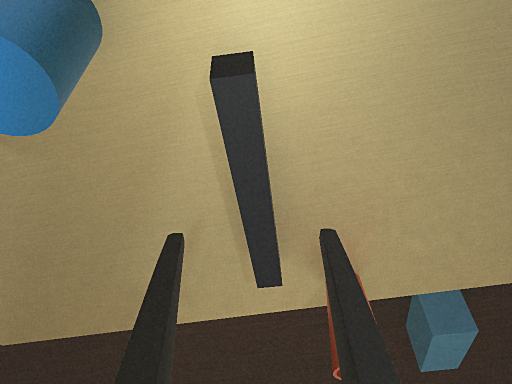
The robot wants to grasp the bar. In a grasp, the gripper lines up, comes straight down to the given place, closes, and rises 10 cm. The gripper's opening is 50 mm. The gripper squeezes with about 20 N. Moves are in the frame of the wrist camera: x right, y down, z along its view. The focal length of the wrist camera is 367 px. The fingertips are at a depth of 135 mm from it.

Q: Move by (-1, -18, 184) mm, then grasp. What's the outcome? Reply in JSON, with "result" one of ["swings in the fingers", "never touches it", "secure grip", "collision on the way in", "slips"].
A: {"result": "secure grip"}

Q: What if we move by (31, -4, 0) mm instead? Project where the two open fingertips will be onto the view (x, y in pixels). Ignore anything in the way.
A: (269, 226) and (404, 222)

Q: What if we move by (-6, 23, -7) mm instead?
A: (162, 305) and (305, 301)

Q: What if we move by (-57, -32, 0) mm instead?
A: (27, 151) and (164, 147)

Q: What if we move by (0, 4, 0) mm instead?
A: (183, 247) and (319, 243)
